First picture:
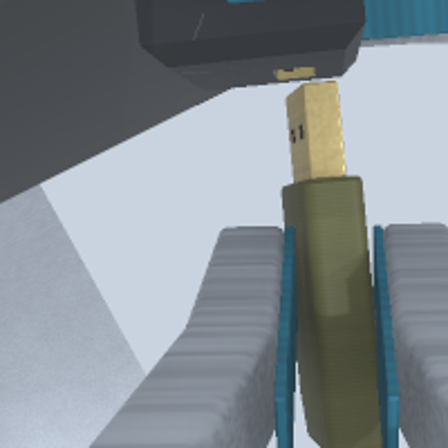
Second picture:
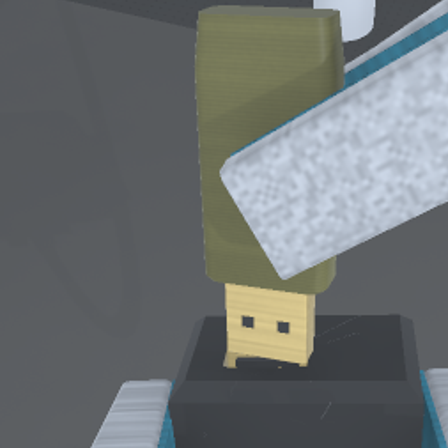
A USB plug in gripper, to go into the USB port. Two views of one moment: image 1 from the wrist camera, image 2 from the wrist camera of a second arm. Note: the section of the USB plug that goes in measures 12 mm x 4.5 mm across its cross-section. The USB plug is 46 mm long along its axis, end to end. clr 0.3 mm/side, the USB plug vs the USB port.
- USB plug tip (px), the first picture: (310, 88)
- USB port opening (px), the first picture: (294, 73)
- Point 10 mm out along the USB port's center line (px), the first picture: (302, 150)
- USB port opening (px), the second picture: (266, 357)
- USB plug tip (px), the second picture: (270, 351)
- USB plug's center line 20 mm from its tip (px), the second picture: (269, 222)
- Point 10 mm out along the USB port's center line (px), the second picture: (262, 298)
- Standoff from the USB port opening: 2.2 mm
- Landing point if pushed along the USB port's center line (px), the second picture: (271, 364)
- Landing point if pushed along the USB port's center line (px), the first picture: (308, 71)
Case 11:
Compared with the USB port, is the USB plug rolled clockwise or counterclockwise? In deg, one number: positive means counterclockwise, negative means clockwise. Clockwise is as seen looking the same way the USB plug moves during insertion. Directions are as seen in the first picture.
-13.4
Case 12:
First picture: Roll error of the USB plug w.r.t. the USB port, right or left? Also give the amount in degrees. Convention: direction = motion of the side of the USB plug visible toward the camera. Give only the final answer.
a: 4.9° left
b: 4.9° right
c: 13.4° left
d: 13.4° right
d
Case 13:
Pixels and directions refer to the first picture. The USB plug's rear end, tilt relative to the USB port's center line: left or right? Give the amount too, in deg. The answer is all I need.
0.2° left
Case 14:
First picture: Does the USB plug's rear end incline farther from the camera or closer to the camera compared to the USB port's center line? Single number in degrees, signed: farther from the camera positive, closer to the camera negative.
-2.9
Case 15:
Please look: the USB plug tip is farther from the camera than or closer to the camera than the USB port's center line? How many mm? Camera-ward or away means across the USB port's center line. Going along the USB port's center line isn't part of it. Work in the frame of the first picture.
1.0 mm closer
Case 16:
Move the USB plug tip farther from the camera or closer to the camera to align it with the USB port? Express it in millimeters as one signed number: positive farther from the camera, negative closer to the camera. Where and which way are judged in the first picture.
1.0
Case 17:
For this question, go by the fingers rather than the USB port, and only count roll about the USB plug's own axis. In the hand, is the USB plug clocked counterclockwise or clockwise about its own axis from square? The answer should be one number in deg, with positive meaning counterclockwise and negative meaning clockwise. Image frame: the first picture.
-13.4
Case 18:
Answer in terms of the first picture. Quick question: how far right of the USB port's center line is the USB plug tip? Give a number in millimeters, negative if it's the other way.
1.8
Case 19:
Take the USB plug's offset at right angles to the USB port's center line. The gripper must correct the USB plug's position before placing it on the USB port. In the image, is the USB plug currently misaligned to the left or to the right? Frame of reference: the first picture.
To the right
